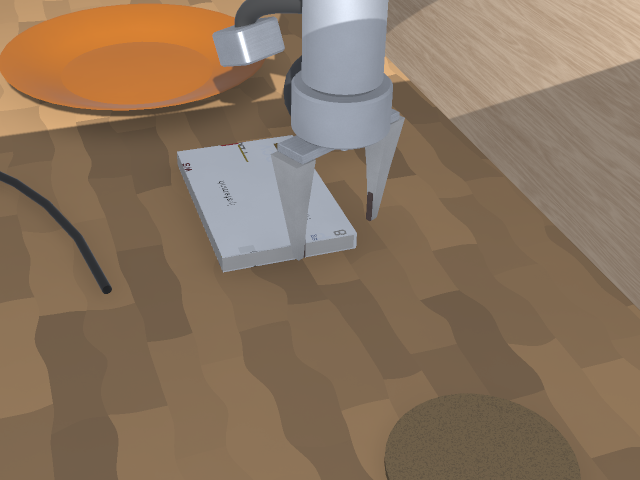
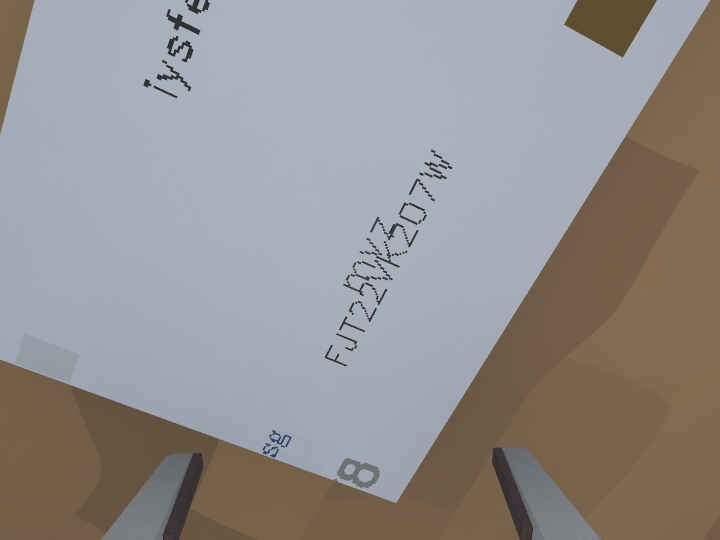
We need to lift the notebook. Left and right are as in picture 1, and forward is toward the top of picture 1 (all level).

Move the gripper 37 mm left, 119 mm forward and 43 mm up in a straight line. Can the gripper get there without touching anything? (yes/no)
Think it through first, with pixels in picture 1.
Path of the gripper's tip: [336, 237] to [287, 101]
Height above the table: 9 mm to 51 mm
After 9 mm, a finger hits the notebook at [297, 243].
Answer: no
